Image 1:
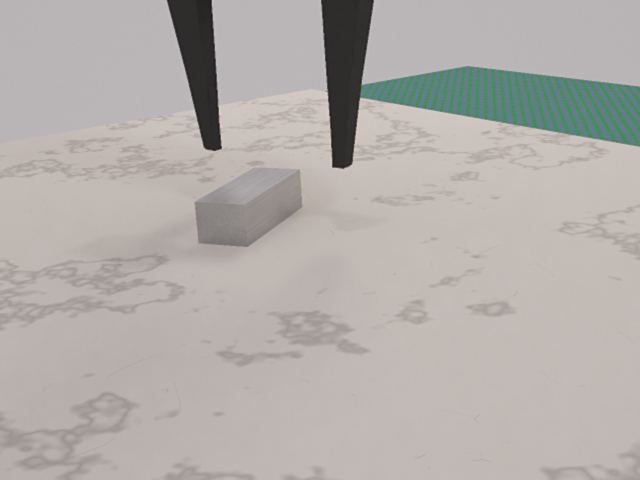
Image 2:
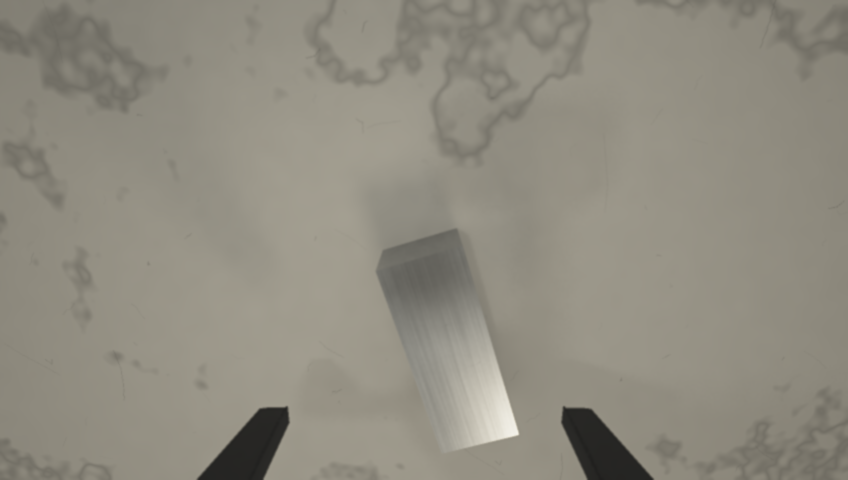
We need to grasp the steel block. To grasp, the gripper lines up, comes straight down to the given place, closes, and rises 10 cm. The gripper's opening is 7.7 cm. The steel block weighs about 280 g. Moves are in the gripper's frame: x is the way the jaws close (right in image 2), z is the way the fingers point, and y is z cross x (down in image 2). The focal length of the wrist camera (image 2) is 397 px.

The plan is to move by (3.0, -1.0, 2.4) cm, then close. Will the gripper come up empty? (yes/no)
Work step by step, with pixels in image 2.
Open fingertips: (398, 339) and (629, 339)
Their height above the table: 0.9 cm
Way in: clear.
The fingers overlap it by 1.2 cm from their tips.
Width at the pads: 2.6 cm
Once gripped, the pads press on it about 10° from head-on.
Weight: about 280 g
Center of mass: (449, 340), 0.2 cm horizontally from the middle of where it's gripped
The pads can hold that.
Answer: no

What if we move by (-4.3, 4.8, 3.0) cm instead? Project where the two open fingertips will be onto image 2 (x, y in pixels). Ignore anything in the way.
(216, 465) and (414, 466)

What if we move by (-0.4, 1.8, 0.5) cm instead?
(284, 452) and (536, 453)

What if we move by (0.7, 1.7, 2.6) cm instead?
(337, 403) and (552, 404)
